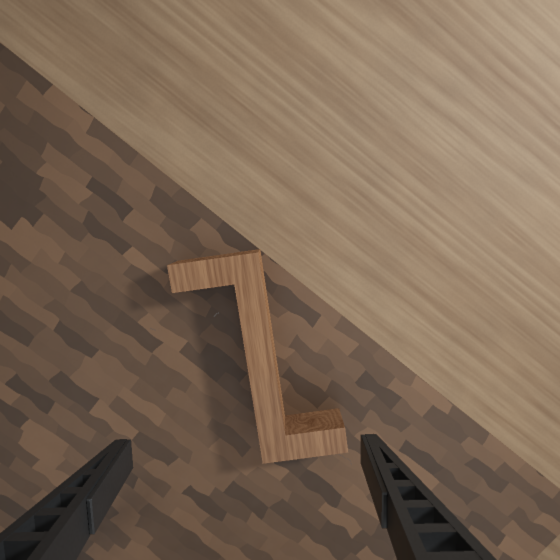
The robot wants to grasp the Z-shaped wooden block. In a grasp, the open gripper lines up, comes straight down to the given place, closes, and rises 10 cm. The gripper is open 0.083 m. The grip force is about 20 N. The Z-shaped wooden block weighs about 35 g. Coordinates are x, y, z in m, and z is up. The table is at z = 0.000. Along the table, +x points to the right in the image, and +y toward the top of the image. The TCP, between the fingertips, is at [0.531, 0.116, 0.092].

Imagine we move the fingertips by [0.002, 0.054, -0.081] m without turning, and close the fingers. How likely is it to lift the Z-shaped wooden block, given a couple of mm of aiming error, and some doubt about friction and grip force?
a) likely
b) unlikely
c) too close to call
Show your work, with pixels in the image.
Open fingertips: [182, 277] and [338, 273]
Their height above the table: 0.011 m
Way in: a finger hits the Z-shaped wooden block at [174, 291].
Answer: b

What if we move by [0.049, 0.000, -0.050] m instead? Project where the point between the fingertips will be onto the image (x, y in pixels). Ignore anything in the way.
[356, 395]

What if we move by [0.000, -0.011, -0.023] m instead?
[250, 445]

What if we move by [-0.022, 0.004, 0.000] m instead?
[184, 440]
